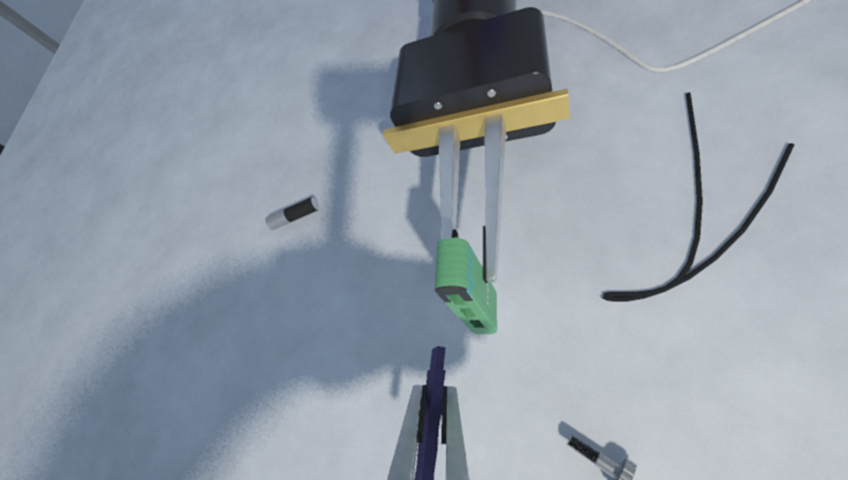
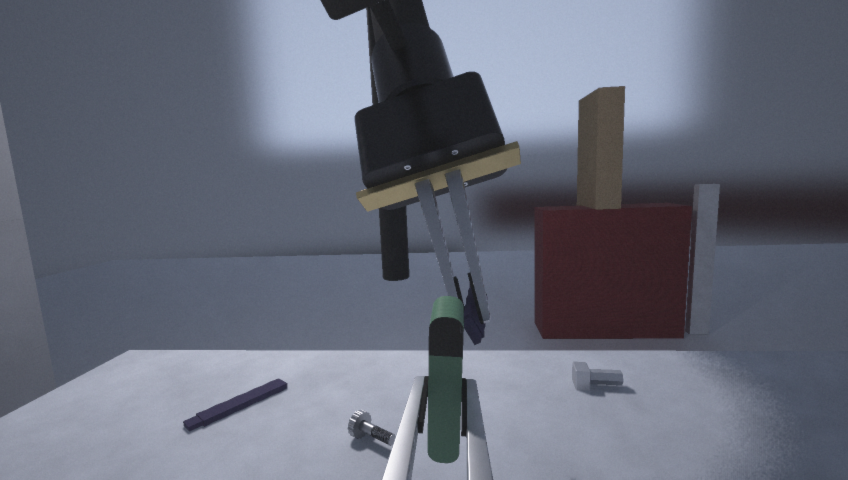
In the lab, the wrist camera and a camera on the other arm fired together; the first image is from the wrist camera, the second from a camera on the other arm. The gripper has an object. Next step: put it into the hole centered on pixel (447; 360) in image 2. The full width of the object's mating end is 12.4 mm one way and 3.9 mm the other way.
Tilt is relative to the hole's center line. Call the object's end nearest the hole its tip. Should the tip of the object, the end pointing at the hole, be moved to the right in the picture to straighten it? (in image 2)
Yes

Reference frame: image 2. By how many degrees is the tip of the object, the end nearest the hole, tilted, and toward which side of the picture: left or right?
4.8° to the left

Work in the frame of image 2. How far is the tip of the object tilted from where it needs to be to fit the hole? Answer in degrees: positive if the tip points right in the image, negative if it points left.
-4.8°

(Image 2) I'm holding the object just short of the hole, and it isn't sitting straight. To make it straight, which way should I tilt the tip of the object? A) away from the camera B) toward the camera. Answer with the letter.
A

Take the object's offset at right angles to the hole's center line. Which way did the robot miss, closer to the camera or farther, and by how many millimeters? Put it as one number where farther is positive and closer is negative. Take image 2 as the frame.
-5.2 mm

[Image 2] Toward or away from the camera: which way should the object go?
Away from the camera

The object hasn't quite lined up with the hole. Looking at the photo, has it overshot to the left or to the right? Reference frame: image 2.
It has overshot to the right.
